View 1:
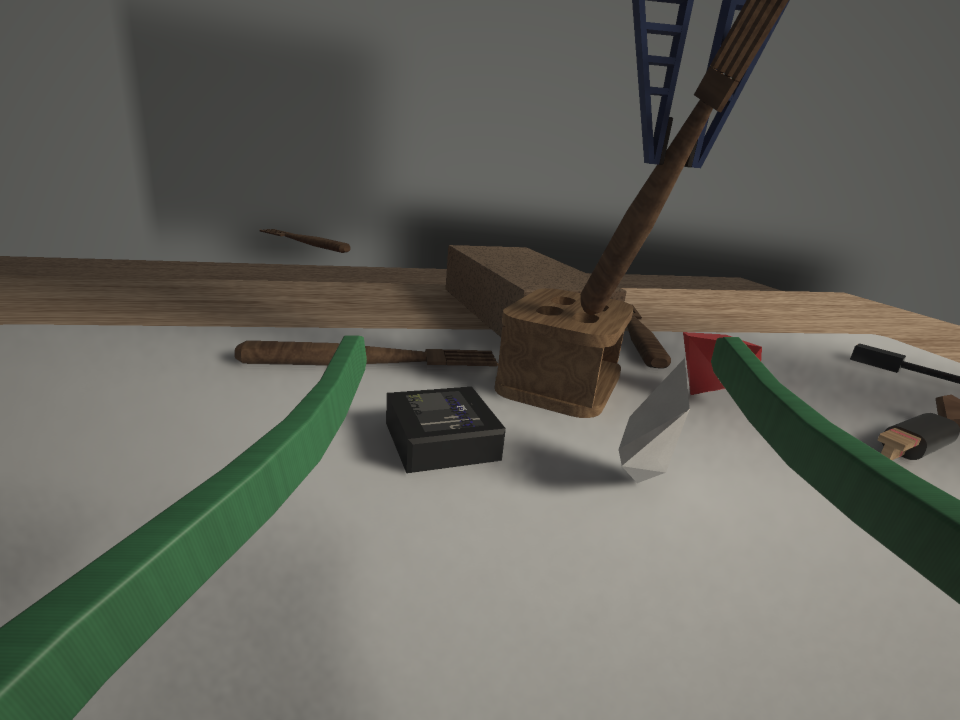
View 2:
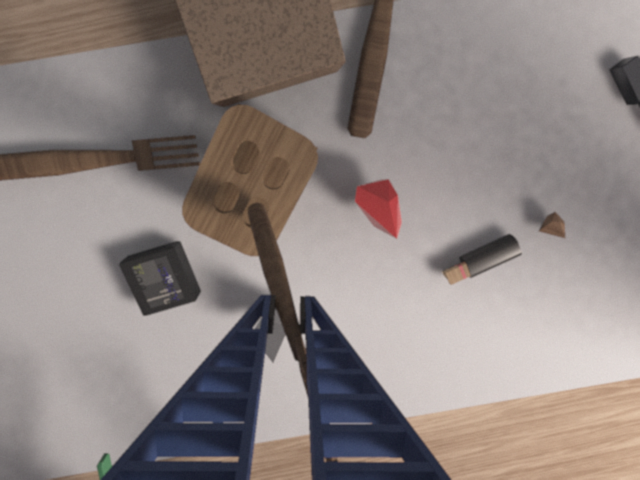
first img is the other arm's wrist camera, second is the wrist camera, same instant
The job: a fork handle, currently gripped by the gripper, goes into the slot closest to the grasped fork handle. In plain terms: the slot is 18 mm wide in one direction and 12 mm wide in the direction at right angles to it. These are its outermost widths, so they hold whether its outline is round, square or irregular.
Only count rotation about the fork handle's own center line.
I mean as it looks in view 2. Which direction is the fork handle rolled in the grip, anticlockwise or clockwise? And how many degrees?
anticlockwise, 9°

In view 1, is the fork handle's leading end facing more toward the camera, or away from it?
away
